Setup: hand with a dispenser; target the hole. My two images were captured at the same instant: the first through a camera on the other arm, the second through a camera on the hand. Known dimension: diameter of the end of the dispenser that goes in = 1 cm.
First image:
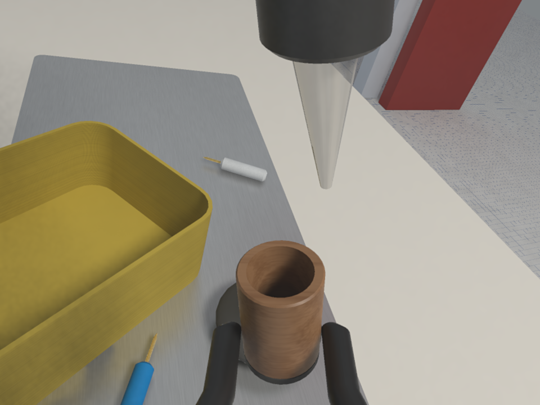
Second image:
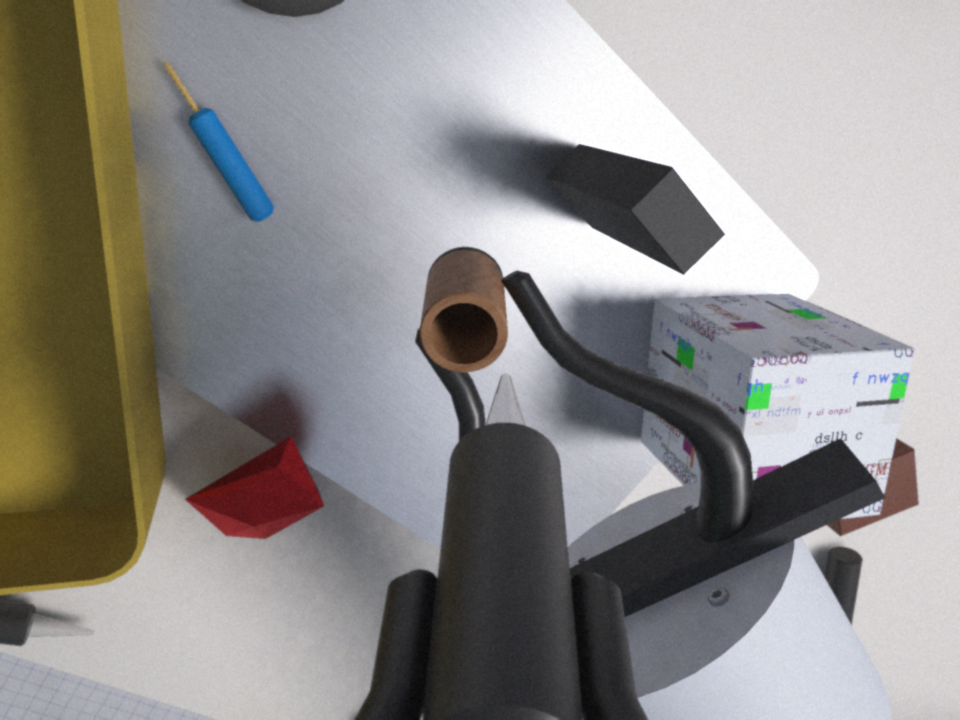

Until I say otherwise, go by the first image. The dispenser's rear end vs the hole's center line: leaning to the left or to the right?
left
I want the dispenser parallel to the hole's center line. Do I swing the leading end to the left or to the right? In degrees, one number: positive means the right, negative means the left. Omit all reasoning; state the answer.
-4
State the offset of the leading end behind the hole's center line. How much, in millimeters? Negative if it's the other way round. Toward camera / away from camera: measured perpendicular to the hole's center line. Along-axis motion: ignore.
-2
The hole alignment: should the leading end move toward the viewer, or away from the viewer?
away
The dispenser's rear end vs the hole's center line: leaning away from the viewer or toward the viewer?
toward
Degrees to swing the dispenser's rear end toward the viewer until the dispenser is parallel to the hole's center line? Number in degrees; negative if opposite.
-2
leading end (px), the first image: [326, 185]
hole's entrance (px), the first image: [280, 270]
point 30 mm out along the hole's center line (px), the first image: [278, 150]
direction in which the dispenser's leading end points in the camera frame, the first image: [0.09, 0.75, 0.66]
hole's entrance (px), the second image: [463, 334]
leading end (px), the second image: [505, 378]
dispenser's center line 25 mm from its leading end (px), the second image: [504, 461]
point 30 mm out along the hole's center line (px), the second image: [461, 404]
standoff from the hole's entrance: 24 mm
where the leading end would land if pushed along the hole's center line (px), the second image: [502, 323]
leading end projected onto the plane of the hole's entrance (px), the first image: [319, 278]
